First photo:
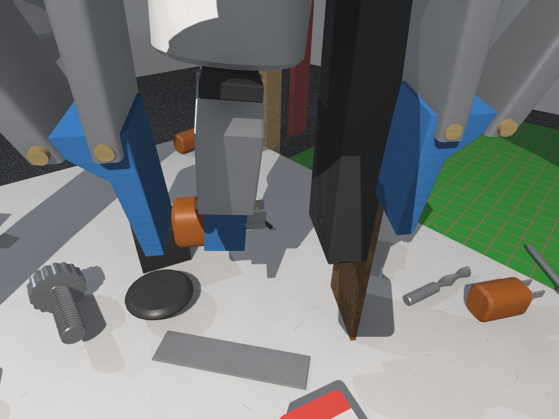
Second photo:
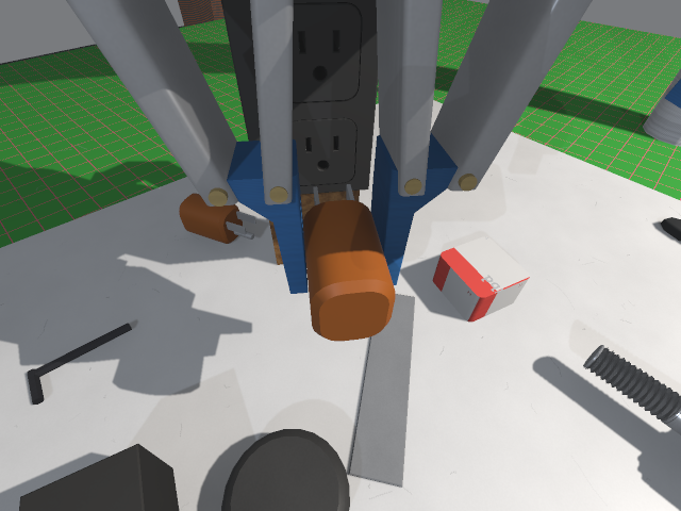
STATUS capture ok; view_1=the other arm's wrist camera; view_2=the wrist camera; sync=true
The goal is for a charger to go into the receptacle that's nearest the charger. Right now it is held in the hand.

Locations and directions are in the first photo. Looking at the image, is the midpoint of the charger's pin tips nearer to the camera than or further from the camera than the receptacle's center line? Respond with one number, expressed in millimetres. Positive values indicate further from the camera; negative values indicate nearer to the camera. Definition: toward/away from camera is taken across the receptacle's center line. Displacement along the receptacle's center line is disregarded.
-0.2

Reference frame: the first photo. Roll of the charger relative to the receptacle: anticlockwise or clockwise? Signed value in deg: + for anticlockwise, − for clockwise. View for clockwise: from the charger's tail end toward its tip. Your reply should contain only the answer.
0
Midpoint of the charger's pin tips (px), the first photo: [265, 217]
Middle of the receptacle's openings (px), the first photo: [321, 213]
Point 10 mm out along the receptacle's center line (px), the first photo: [306, 214]
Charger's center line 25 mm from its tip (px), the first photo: [224, 219]
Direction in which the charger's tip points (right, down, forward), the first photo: [0.99, -0.06, 0.13]
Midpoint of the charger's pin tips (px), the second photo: [332, 202]
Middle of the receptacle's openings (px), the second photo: [322, 154]
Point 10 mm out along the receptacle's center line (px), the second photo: [324, 166]
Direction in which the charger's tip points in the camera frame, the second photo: [-0.13, -0.72, 0.68]
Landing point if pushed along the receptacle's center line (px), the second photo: [322, 154]
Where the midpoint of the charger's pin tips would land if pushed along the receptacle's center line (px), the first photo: [321, 213]
